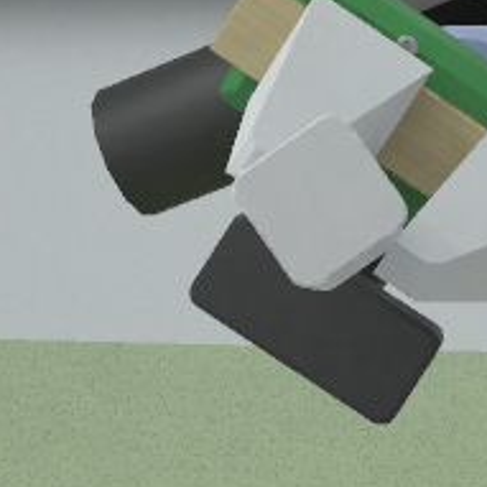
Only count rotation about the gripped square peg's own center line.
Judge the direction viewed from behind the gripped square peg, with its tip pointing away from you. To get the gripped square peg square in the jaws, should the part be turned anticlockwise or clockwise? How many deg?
clockwise, 21°

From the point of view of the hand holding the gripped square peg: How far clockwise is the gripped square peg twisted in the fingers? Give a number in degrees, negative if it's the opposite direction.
-21

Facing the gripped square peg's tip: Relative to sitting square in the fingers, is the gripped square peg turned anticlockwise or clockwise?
clockwise

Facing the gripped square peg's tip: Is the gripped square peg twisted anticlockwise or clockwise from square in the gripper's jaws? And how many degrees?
clockwise, 21°
